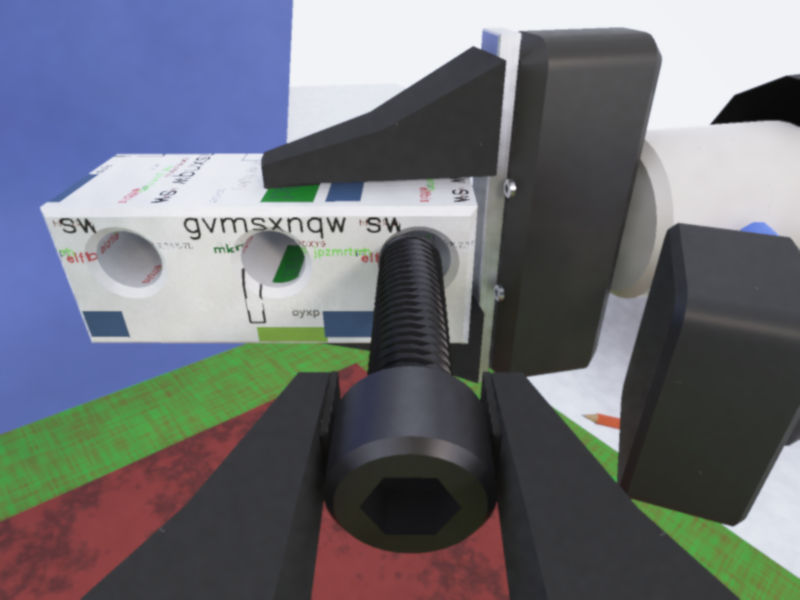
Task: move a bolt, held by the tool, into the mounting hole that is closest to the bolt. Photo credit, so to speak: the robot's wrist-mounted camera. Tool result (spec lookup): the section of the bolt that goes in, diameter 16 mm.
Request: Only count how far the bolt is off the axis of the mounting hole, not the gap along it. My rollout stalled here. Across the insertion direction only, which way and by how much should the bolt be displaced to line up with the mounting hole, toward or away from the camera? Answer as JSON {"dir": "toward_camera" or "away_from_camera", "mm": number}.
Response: {"dir": "away_from_camera", "mm": 1.0}

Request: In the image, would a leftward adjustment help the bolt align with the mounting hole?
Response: No
